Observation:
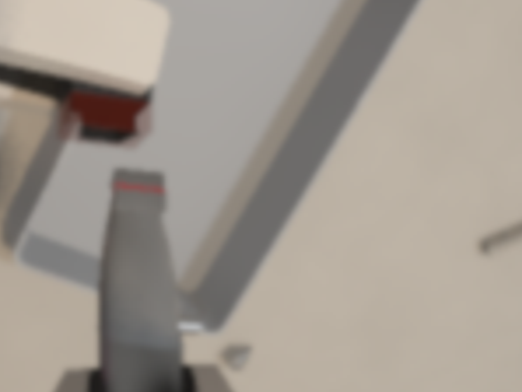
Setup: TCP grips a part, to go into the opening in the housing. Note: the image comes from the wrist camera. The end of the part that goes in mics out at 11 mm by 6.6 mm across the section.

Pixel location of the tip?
(133, 175)
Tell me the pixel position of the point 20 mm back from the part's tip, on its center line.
(137, 268)
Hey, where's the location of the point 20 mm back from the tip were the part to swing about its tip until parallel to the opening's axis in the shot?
(131, 270)
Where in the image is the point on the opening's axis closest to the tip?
(102, 172)
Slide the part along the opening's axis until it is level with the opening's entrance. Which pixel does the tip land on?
(134, 140)
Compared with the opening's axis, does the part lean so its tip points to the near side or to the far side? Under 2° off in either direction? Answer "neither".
far side
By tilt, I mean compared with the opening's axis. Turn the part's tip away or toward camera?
toward
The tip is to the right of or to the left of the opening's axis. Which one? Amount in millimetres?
6 mm right
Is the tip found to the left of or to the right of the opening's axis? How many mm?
6 mm right
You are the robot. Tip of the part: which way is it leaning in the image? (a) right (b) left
b
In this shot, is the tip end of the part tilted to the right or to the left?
It's tilted to the left.
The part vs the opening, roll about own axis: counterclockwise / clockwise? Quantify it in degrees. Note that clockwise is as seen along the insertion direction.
Unclear from this view: probably between 17.0° clockwise and 14.0° counterclockwise. A closer look or another angle would help.
